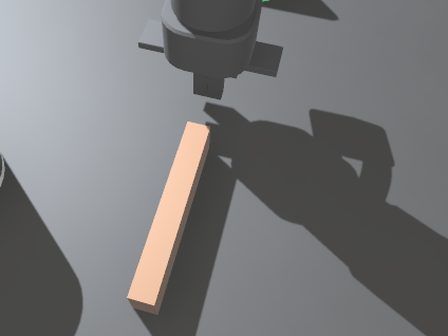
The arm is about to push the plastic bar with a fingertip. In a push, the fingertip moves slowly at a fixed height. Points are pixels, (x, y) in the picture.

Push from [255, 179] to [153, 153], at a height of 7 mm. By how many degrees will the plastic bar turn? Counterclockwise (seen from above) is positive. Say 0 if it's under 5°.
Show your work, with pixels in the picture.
In the picture, it goes mostly left.
The center of mass is at [173, 212]. Projected to the push's height, it's at [173, 217].
The push's line passes above the center of mass.
Pushing left, above the center of mass, turns it counterclockwise.
Answer: 35
